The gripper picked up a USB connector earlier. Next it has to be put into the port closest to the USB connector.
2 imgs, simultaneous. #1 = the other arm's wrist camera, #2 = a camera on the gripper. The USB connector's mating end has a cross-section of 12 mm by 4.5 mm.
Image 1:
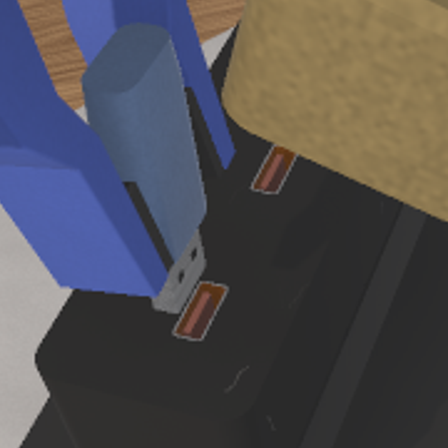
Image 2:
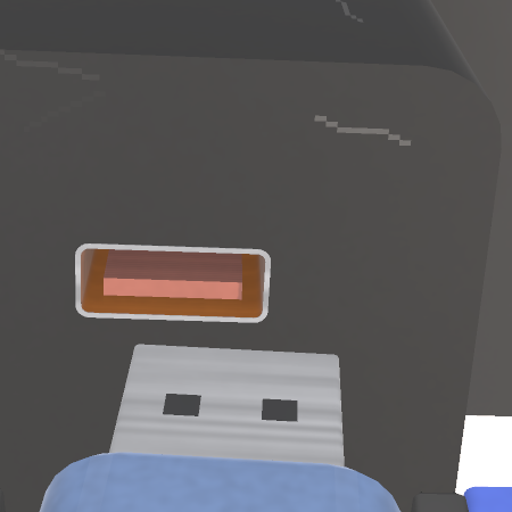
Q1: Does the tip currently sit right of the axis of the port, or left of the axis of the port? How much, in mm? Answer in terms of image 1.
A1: left, 2.3 mm
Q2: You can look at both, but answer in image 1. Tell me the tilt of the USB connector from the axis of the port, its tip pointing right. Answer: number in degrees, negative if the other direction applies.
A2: -2
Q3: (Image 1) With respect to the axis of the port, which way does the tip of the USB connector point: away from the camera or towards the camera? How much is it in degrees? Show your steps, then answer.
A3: Tip at x=180, y=287
30 mm back along its center line: x=145, y=140
If it were straight, that would be at x=142, y=149
The difference has a component of 7.9 px away from the camera
At about 4.7 px/mm, that's 7.9 / 4.7 = 1.7 mm
Its rear end leans asin(1.7 / 30) = 3° that way, so its tip points towards the camera
So: towards, 3 deg
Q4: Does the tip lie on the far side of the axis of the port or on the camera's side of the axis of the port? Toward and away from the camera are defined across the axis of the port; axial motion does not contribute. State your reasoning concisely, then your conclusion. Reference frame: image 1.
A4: Image 1: tip at x=180, y=287, port at x=200, y=310
Image 2: tip at x=235, y=379, port at x=172, y=283
Let g be the gap along the axis, d the offset away from image 1's camera, and s the offset to the right in image 1
s ≈ -2.3 mm
In image 1 it looks 4.5 mm out along the axis: 0.66 g + 0.75 d + 0.01 s = 4.5
In image 2 it looks 4.2 mm across the axis (right is positive): -0.79 d - 0.61 s = 4.2
Solving: g = 10.9 mm, d = -3.5 mm
So: camera's side
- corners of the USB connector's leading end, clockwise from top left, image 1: x=182, y=260, x=206, y=265, x=178, y=315, x=153, y=309
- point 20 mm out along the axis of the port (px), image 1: x=179, y=230
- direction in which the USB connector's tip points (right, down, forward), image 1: [0.01, 0.59, 0.81]
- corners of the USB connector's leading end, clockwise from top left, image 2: x=134, y=341, x=339, y=352, x=334, y=416, x=135, y=405
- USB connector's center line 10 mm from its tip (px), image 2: x=224, y=496
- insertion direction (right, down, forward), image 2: [-0.01, -0.34, 0.94]
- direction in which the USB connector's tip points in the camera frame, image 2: [0.05, -0.35, 0.94]
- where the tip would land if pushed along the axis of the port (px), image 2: x=234, y=283
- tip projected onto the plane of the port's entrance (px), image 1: x=192, y=328
